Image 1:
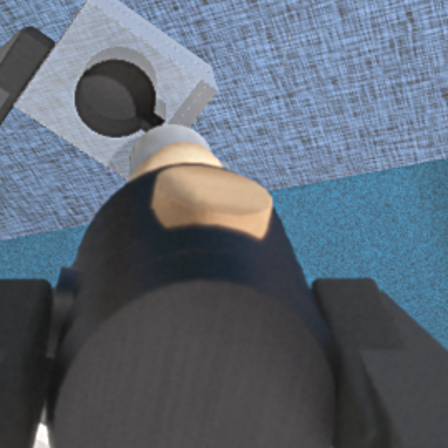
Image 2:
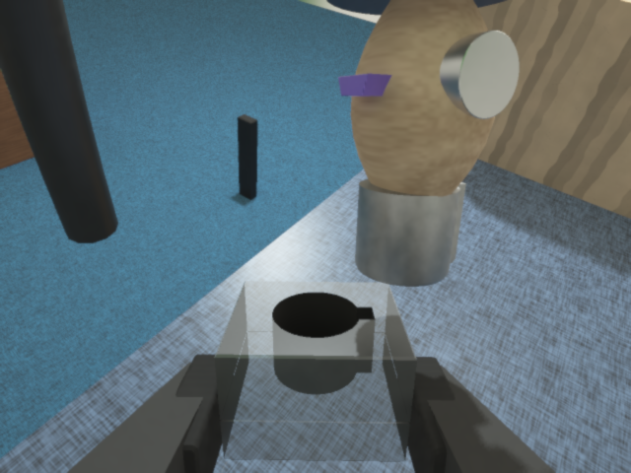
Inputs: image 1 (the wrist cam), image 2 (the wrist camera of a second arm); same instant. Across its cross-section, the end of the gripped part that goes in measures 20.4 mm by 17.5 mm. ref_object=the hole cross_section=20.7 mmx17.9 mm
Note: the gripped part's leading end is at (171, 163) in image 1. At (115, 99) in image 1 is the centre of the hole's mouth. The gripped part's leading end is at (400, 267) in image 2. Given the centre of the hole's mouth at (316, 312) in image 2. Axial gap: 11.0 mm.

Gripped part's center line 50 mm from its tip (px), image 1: (183, 301)
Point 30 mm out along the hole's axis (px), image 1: (103, 148)
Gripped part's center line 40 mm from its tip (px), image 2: (422, 35)
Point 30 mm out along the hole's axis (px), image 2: (317, 165)
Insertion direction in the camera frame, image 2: [-0.01, 0.94, 0.34]
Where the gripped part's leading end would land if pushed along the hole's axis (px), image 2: (396, 317)
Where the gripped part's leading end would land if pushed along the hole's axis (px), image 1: (170, 144)
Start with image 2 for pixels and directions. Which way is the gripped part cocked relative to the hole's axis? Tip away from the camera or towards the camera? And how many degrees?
Towards, 1.4 degrees
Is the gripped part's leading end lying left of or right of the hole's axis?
Right
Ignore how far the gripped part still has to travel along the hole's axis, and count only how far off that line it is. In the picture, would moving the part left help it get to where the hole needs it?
Yes
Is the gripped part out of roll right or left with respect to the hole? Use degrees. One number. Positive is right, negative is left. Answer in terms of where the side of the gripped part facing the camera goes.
26.2
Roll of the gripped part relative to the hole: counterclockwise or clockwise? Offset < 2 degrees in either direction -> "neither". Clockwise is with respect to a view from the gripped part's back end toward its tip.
Counterclockwise
